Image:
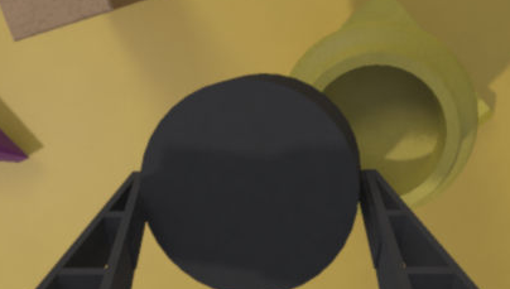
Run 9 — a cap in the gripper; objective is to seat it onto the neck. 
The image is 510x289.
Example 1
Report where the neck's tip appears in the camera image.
[375, 134]

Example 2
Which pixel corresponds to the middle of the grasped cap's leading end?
[264, 168]

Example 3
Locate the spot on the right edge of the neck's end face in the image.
[459, 136]

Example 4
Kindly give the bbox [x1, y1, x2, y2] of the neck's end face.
[295, 52, 459, 211]

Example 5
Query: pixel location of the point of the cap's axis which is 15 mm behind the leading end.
[253, 181]

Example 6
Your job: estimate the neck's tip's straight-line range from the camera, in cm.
15.9 cm

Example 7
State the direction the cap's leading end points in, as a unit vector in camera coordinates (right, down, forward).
[0.20, -0.21, 0.96]

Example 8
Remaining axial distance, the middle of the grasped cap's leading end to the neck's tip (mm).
Can't tell exactly from nearly end-on: about 9 to 26 mm. A side view would help.

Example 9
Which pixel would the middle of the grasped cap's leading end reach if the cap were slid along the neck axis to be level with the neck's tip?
[272, 159]

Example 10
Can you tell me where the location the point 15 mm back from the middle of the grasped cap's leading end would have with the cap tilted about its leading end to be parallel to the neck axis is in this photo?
[253, 181]

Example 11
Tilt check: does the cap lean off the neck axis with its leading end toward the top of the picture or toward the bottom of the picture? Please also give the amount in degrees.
0.0°

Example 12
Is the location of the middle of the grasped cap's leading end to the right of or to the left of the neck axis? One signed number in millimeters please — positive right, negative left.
-24.7

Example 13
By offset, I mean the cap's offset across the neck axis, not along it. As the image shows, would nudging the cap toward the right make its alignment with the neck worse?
No

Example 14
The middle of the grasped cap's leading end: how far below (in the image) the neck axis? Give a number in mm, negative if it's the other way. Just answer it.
+7.1

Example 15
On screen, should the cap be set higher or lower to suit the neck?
higher
